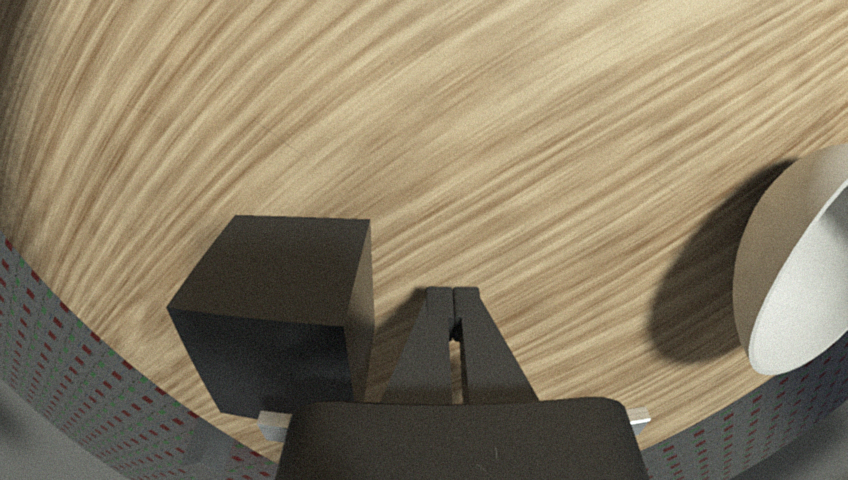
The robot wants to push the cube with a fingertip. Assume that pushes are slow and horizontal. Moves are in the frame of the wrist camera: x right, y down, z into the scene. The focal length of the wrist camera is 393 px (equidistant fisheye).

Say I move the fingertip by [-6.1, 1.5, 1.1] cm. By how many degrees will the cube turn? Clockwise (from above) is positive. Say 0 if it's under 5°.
22

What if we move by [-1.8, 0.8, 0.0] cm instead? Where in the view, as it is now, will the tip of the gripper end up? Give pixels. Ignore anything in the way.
[408, 317]

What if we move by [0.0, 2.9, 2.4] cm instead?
[447, 350]
